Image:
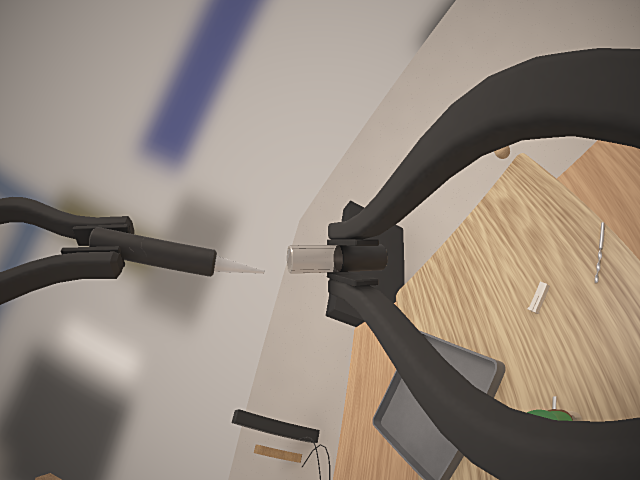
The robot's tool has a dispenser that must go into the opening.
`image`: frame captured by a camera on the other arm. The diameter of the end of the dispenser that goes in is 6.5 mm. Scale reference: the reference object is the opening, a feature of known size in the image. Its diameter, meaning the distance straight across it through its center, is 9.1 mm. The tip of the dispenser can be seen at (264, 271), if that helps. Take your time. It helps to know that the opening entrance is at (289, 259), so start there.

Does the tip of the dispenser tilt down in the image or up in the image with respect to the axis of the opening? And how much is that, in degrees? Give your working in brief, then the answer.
Tip at (264, 271)
50 mm back along its center line: (144, 250)
If it were straight, that would be at (144, 272)
The difference has a component of 22.0 px up in the image
At about 2.5 px/mm, that's 22.0 / 2.5 = 8.8 mm
Its tail end leans asin(8.8 / 50) = 10° that way, so its tip points down in the image
=> Down, 10°
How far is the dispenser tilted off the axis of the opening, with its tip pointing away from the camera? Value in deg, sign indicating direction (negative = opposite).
1
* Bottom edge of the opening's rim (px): (289, 270)
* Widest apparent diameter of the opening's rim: 22 px
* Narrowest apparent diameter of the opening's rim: 4 px
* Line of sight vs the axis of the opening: 79°
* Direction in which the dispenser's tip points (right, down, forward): [0.94, 0.18, 0.30]
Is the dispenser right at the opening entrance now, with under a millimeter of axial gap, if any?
No
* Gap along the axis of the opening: 10.4 mm
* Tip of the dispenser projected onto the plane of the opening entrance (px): (288, 271)
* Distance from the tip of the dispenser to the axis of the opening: 5.1 mm
